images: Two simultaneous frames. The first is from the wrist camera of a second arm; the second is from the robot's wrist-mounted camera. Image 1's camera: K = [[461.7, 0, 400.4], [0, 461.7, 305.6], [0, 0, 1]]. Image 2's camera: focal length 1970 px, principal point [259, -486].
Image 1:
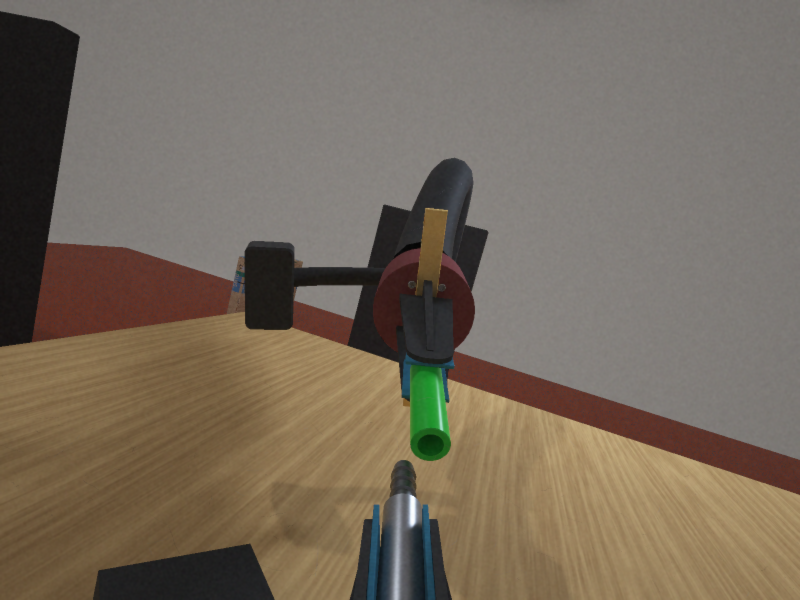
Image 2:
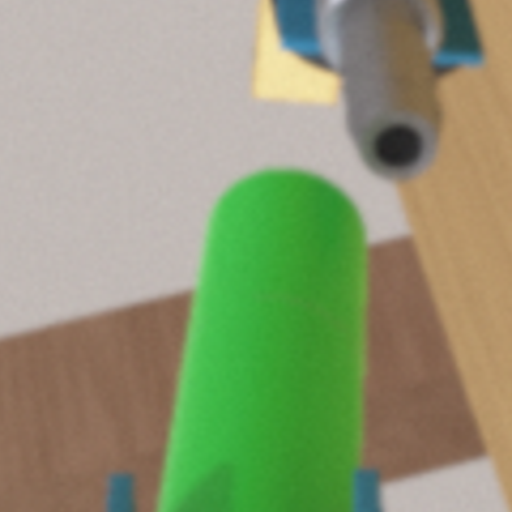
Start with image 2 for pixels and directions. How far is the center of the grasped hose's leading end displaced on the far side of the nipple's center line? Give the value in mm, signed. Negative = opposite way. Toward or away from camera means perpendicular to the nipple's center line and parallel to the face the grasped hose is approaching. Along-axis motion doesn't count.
7.3
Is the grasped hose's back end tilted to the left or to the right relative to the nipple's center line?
Left
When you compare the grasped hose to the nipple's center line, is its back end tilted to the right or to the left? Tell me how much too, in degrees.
Left, 4.9°
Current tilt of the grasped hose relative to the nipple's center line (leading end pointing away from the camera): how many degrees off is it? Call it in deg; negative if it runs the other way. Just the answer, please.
1.3
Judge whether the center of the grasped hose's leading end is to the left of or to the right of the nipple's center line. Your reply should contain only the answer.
Left
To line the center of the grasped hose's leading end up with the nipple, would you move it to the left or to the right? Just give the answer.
Right
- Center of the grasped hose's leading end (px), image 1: [430, 445]
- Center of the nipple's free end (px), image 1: [403, 468]
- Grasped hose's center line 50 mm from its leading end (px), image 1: [425, 371]
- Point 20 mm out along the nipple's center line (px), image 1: [404, 435]
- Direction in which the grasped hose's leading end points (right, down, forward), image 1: [-0.02, 0.37, -0.93]
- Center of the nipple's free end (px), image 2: [398, 146]
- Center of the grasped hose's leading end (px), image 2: [286, 239]
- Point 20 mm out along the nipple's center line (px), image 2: [421, 291]
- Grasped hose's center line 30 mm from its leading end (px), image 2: [262, 484]
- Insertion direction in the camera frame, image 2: [-0.02, -0.23, 0.97]
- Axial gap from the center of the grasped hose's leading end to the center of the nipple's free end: 0.7 mm
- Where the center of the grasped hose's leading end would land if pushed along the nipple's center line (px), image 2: [286, 234]
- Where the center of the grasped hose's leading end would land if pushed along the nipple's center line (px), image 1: [430, 446]
